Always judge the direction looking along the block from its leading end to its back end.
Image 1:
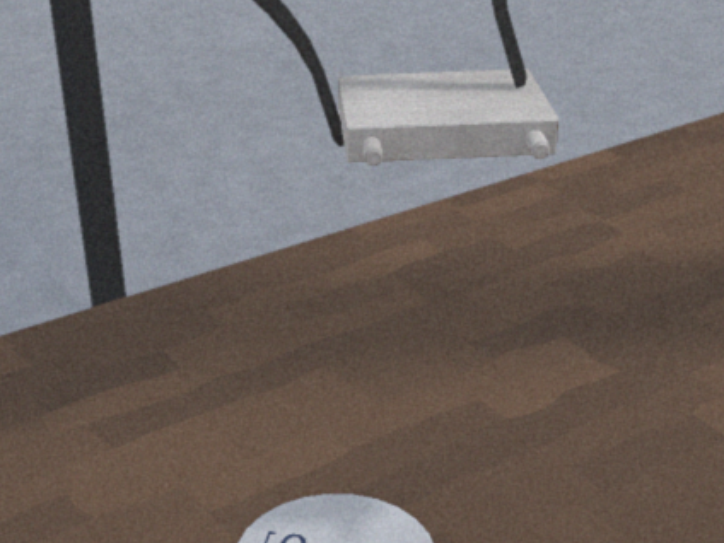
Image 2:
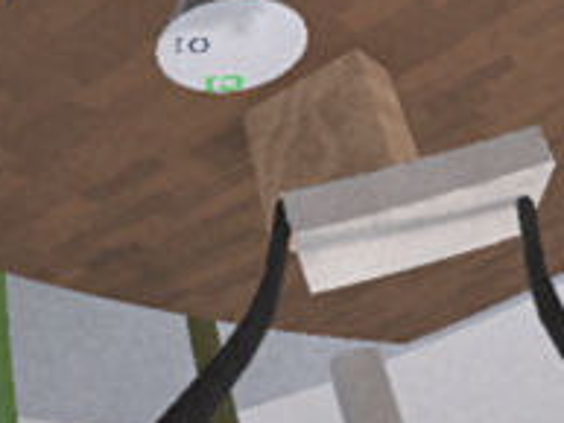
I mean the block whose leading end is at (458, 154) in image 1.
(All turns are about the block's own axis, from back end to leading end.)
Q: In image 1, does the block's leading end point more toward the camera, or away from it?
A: toward
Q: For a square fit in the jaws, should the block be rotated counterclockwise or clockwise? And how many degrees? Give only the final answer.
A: counterclockwise, 17 deg
